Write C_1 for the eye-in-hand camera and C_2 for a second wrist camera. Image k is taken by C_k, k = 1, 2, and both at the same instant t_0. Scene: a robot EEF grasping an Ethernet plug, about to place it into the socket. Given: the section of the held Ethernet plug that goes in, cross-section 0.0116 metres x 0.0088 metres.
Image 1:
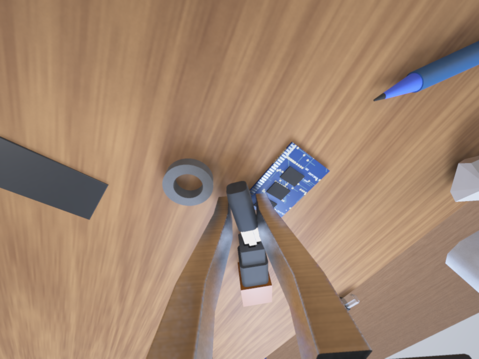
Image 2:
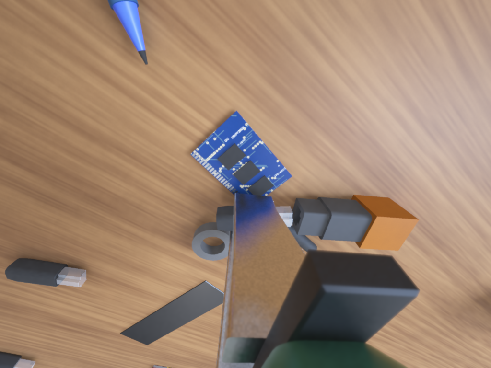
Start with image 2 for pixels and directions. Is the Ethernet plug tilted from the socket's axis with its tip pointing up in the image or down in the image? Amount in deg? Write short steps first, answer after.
Tip at (290, 216)
30 mm back along its center line: (243, 217)
If it were straight, that would be at (244, 213)
The difference has a component of 4.9 px down in the image
At about 1.61 px/mm, that's 4.9 / 1.61 = 3.0 mm
Its rear end leans asin(3.0 / 30) = 6° that way, so its tip points up in the image
So: Up, 6°

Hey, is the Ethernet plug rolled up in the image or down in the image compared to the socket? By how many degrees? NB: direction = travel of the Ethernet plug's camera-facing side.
Down, 4°

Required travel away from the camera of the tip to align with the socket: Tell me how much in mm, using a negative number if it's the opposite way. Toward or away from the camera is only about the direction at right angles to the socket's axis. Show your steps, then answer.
Image 2: tip at (290, 216), socket at (296, 215)
Image 1: tip at (252, 239), socket at (251, 241)
Let g be the gap along the axis, d the offset away from image 2's camera, and s the offset downward in image 2
s ≈ 0.7 mm
In image 2 it looks 3.8 mm out along the axis: 0.93 g + 0.37 d = 3.8
In image 1 it looks 1.3 mm across the axis (right is positive): -0.66 d - 0.75 s = 1.3
Solving: g = 5.2 mm, d = -2.8 mm
So: 2.8

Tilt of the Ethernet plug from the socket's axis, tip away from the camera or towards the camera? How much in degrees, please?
Towards, 7°

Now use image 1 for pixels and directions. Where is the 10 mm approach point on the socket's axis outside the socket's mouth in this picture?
(250, 231)

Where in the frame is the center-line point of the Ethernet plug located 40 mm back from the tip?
(239, 195)

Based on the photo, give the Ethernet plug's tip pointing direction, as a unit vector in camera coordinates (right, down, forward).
[0.25, 0.83, 0.50]

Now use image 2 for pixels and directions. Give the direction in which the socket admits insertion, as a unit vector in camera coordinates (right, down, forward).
[0.99, 0.09, 0.10]

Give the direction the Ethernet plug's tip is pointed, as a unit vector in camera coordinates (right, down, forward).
[1.00, -0.03, 0.00]

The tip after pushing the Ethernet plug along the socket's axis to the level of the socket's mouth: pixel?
(298, 217)

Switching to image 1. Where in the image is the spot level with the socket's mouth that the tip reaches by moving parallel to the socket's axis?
(252, 243)

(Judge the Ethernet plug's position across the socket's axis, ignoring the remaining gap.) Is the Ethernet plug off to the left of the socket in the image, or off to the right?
It's off to the right.
